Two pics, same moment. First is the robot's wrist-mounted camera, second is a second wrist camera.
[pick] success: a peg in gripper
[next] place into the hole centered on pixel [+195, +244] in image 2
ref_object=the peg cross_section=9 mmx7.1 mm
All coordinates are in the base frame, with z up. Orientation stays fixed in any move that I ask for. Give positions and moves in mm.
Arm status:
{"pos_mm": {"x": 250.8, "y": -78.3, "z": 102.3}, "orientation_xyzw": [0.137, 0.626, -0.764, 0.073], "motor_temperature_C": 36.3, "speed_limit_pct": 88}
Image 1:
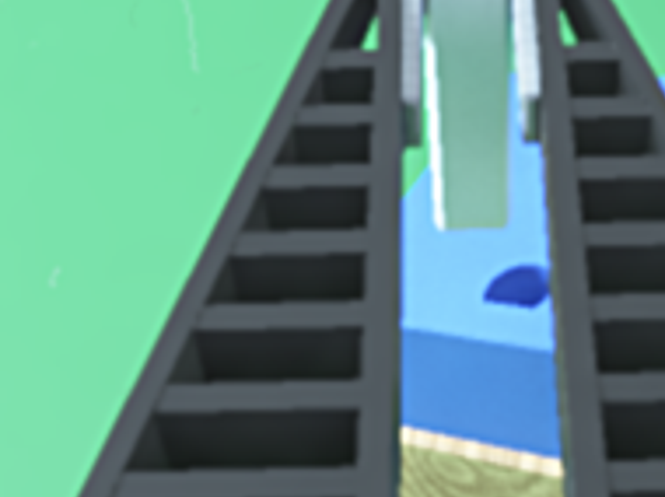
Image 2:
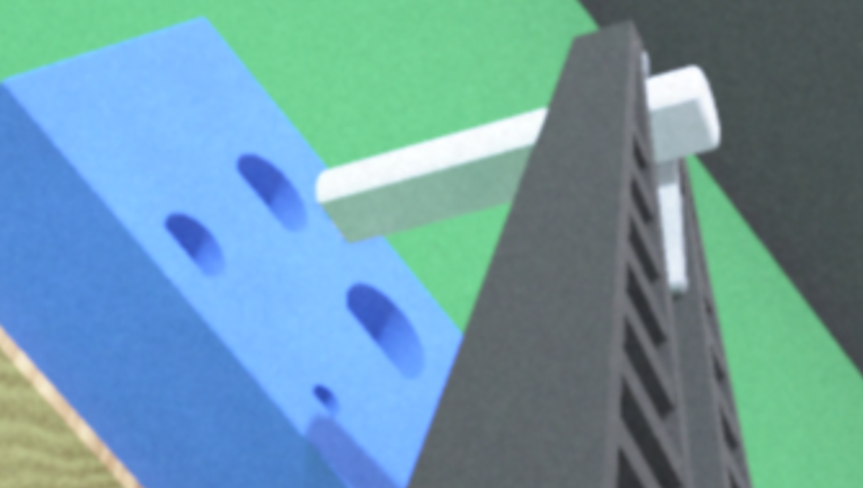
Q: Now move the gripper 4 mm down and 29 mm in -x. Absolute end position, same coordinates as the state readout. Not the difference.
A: {"x": 221.8, "y": -78.3, "z": 98.3}
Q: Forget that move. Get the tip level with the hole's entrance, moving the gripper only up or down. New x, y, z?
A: {"x": 250.8, "y": -78.3, "z": 79.7}
